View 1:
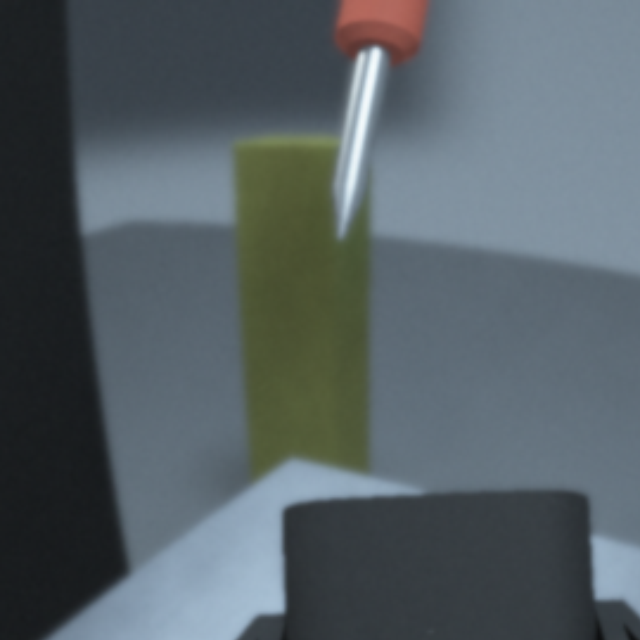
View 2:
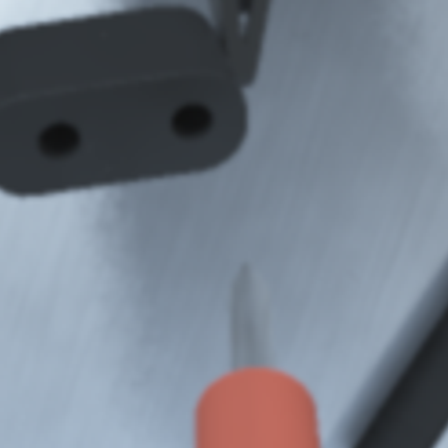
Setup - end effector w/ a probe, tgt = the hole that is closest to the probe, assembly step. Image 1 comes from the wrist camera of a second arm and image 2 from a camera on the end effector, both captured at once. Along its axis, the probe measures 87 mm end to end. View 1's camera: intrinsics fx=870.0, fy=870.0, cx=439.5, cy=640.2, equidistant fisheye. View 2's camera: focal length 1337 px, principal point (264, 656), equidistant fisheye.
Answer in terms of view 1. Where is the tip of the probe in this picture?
(340, 238)
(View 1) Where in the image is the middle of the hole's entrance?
(346, 508)
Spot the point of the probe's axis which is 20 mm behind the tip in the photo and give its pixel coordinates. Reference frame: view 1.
(363, 114)
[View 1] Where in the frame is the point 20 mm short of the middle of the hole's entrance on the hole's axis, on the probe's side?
(342, 360)
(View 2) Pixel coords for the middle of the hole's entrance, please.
(192, 122)
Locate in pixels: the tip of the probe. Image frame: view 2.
(246, 264)
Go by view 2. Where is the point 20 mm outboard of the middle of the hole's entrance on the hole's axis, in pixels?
(218, 192)
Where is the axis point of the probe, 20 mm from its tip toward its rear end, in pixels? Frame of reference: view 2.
(251, 351)
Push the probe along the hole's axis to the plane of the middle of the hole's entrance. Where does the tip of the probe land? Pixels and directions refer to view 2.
(192, 118)
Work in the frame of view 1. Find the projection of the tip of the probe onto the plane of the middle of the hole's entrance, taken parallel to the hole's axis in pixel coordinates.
(345, 507)
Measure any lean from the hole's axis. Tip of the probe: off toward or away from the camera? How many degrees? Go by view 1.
Away, 7.7°
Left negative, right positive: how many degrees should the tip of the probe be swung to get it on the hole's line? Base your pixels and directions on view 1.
9.4°
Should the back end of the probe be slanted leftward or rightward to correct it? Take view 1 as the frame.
It should be slanted leftward.
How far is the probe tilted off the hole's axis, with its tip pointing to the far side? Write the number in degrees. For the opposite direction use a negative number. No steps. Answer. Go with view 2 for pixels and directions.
+9.1
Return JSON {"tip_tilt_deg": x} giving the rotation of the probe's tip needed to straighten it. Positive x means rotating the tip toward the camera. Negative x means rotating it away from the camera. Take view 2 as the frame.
{"tip_tilt_deg": 9.1}
